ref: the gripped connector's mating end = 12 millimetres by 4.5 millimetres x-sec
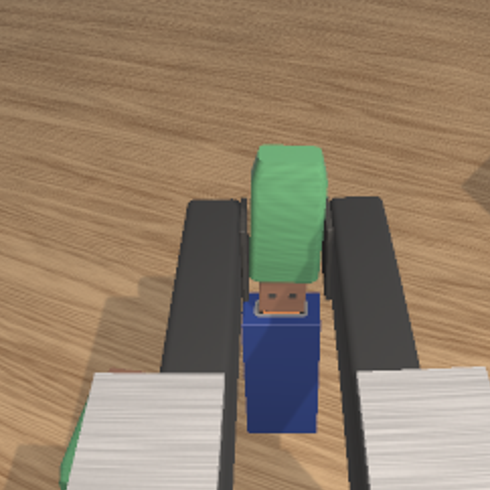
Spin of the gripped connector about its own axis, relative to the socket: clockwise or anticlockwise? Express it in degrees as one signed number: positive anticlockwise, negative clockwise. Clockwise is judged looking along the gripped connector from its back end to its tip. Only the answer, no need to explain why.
2
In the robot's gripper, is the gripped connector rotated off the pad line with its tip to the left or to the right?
left
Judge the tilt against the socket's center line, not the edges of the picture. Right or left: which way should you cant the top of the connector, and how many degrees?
Left, 3 degrees
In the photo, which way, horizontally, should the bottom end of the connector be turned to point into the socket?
Right
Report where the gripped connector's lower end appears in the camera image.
(281, 306)
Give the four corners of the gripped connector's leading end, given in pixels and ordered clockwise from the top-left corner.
(258, 300), (303, 301), (304, 312), (258, 311)
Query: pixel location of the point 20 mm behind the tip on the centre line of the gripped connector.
(285, 246)
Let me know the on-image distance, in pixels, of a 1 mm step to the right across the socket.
3.8
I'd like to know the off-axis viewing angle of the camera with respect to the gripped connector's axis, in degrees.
48 degrees
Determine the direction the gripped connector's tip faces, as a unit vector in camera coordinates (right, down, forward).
[-0.02, 0.82, 0.57]
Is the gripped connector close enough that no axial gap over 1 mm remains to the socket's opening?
yes
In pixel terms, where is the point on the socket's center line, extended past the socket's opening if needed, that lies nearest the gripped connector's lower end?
(281, 306)
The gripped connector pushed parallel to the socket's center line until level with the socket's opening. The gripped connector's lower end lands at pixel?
(281, 307)
